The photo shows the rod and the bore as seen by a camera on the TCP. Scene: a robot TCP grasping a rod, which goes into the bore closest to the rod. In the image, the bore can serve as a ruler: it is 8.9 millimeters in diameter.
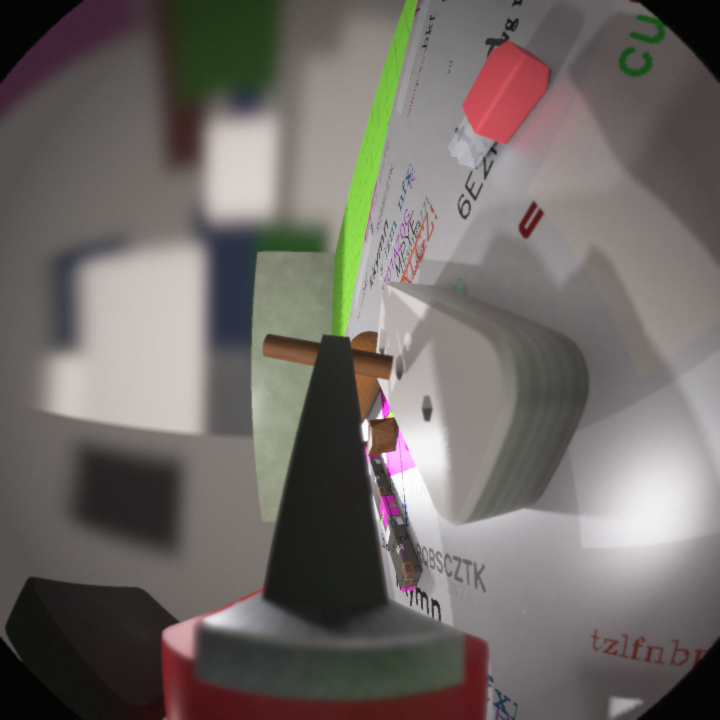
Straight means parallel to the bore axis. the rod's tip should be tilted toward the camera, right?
no
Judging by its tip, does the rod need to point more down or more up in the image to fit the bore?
up
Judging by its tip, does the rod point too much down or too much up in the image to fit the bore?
down
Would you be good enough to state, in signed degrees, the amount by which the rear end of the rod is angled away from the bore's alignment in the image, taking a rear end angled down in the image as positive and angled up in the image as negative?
-10°
